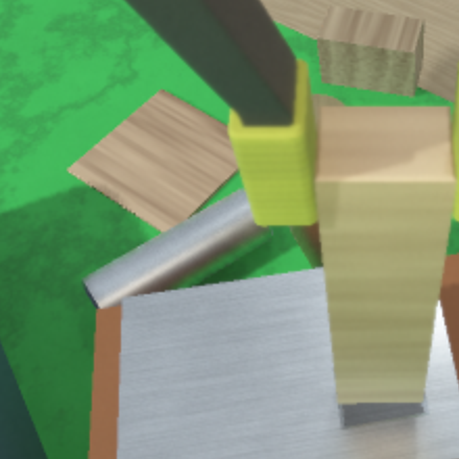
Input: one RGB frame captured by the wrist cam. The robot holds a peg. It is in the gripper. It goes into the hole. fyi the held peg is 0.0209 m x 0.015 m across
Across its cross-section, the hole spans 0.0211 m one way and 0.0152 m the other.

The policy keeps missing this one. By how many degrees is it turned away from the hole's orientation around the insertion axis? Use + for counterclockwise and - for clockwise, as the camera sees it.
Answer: -9°

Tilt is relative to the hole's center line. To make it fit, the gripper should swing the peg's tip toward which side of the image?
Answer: Right

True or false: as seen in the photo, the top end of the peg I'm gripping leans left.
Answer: False
